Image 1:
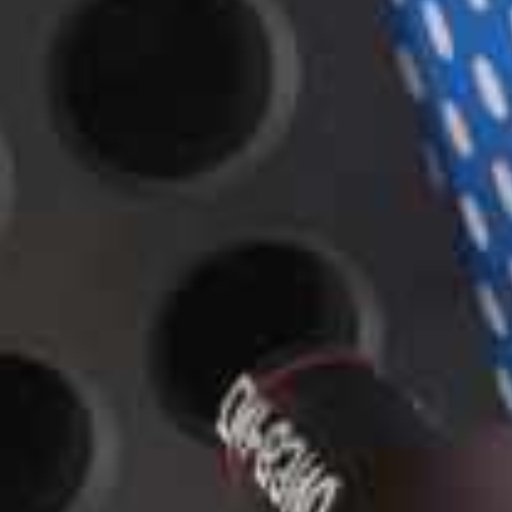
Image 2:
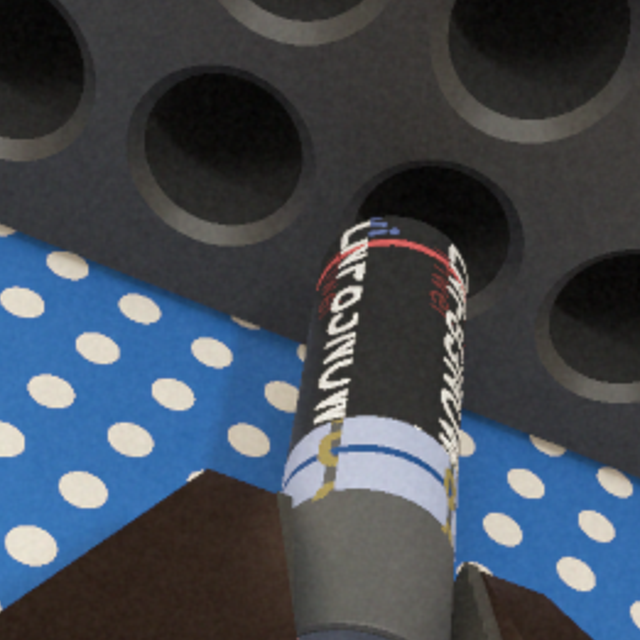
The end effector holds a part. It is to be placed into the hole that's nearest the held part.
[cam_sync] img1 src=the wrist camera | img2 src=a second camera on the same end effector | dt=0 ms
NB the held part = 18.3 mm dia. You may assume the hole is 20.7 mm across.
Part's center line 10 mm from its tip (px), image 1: (338, 464)
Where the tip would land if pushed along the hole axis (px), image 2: (401, 228)
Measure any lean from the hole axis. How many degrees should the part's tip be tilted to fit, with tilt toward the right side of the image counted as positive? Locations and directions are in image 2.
2°
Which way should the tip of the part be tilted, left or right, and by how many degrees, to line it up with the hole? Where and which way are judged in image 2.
Right, 2 degrees
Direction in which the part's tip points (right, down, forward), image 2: [0.12, -0.76, 0.64]
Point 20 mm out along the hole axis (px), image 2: (417, 336)
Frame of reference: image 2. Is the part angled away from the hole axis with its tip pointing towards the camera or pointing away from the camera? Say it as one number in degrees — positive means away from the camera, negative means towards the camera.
-1
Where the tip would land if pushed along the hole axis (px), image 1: (272, 386)
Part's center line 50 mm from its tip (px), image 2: (360, 571)
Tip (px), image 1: (307, 429)
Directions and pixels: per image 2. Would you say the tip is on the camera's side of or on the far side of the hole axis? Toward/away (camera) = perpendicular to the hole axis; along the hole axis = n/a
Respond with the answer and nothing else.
Camera's side
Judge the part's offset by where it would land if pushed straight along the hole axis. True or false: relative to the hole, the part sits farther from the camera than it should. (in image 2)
False
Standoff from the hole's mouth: 12.2 mm
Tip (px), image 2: (392, 280)
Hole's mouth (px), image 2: (429, 247)
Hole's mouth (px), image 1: (268, 345)
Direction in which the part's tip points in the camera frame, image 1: [-0.38, -0.30, 0.88]
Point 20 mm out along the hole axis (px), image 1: (327, 415)
